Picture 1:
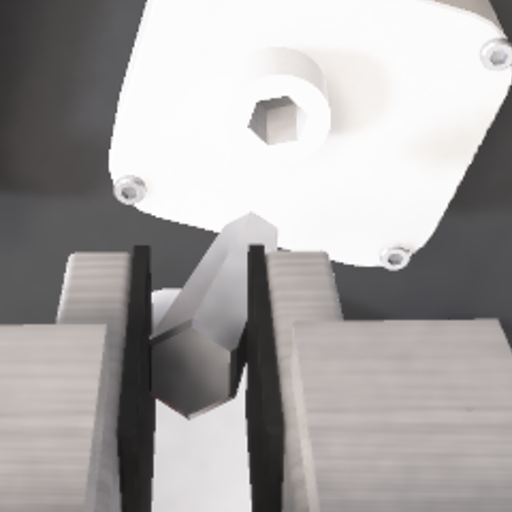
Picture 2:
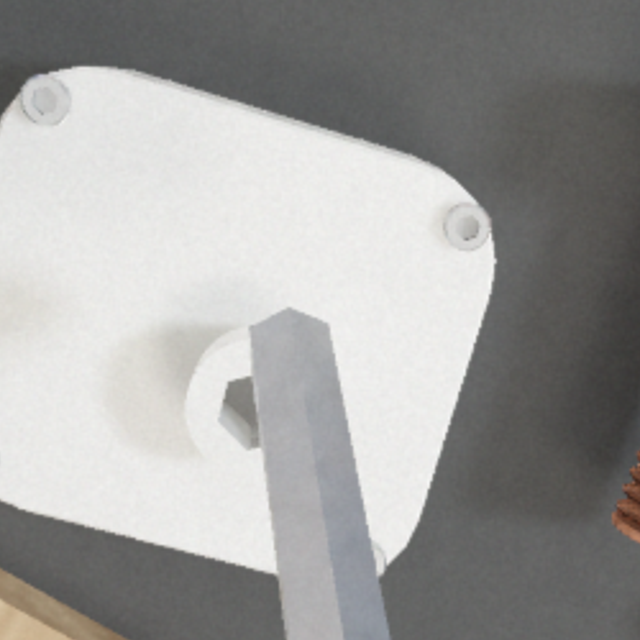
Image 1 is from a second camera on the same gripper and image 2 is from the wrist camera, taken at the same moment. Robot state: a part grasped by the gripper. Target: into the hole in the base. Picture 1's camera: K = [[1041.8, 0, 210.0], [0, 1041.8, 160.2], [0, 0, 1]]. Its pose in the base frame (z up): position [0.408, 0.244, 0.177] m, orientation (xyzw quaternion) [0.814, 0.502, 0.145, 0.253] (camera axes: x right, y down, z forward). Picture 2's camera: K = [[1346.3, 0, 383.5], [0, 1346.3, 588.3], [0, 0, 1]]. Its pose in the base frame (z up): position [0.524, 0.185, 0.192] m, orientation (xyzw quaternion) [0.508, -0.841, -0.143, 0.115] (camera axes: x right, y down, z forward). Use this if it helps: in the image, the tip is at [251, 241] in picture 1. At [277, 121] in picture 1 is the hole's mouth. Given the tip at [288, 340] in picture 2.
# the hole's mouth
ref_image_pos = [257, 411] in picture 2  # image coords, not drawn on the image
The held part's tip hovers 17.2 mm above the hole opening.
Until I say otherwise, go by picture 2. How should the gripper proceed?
Swing the part's rear end 6° left and 28° up in the image, pivoting on its tip. Turn it 17° clockwise, as seen from its rear end. Move the part 4 mm left and 12 mm down in the image. Then guide it straight in.
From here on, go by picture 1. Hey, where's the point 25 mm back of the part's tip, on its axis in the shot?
[236, 273]
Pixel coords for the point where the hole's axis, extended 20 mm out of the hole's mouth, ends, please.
[282, 190]
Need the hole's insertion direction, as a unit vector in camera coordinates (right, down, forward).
[0.02, -0.56, 0.83]
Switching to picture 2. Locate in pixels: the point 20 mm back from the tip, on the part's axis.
[309, 468]
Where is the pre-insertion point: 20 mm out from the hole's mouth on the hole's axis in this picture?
[250, 454]
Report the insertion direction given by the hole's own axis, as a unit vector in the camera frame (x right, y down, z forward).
[-0.05, -0.36, 0.93]
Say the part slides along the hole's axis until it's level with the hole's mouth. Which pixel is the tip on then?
[291, 313]
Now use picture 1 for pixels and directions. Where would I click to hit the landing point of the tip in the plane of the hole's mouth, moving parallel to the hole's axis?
[249, 179]
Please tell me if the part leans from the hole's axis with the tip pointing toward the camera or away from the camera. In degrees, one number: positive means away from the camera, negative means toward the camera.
28
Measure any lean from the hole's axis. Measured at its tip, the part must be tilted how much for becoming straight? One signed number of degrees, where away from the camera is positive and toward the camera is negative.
-28°
